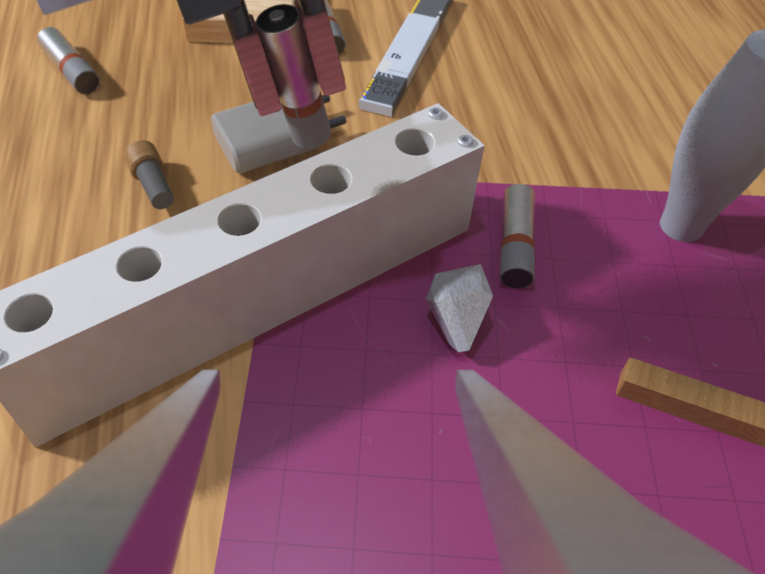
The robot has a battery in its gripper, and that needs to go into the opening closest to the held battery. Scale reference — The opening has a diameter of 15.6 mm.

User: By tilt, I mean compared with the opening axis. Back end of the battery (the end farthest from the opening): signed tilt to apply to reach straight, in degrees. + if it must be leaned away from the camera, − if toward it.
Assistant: 3°
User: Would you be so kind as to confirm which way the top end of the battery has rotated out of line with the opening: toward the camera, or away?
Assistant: Toward
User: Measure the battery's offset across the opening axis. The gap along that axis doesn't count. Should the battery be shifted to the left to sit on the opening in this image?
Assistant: No
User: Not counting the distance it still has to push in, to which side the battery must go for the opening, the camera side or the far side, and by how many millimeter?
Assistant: To the far side, 1.1 mm.
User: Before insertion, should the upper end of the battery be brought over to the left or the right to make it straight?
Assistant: right
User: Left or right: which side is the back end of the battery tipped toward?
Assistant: Left
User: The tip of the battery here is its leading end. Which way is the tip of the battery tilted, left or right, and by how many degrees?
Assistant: Right, 10 degrees
